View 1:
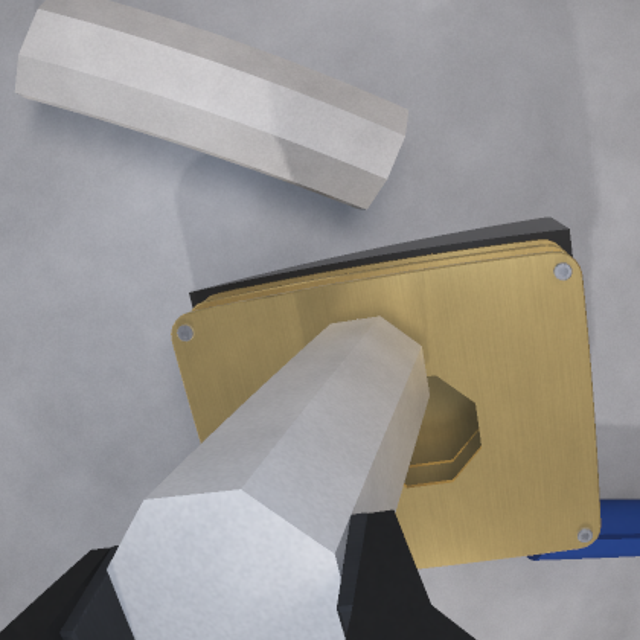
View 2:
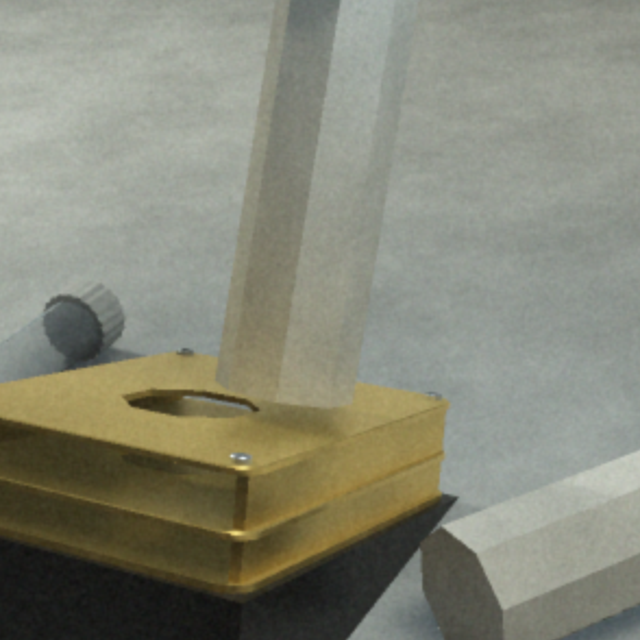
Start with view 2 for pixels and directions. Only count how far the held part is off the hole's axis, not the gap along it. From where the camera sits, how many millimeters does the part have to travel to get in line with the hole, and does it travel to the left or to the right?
23.5 mm, to the left
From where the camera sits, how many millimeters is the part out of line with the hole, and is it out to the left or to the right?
23.5 mm, to the right
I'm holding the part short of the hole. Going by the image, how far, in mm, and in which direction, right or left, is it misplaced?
23.5 mm, right
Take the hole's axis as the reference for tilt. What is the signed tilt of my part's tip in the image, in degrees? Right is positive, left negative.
-4°
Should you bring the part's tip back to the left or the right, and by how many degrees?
The right, 4°
